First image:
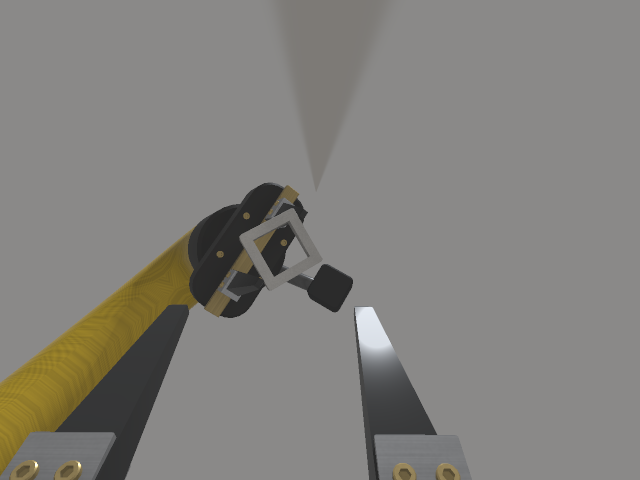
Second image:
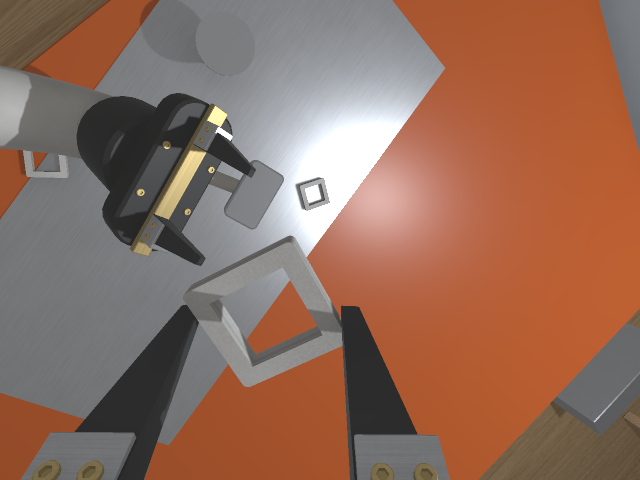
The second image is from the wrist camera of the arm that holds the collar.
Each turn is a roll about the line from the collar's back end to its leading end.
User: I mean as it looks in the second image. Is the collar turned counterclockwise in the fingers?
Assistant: yes

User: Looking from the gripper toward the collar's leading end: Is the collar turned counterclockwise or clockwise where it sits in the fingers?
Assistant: counterclockwise

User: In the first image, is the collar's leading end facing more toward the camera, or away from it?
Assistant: toward

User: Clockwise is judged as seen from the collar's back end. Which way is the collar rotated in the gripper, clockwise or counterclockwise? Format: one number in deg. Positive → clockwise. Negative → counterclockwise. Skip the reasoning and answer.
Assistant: -28
